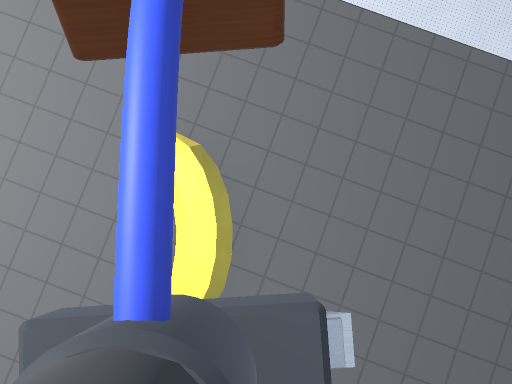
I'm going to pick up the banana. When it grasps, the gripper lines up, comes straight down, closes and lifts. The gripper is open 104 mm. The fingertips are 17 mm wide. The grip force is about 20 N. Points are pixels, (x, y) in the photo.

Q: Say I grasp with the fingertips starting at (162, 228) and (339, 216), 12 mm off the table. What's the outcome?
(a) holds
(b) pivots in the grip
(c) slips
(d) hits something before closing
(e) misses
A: a
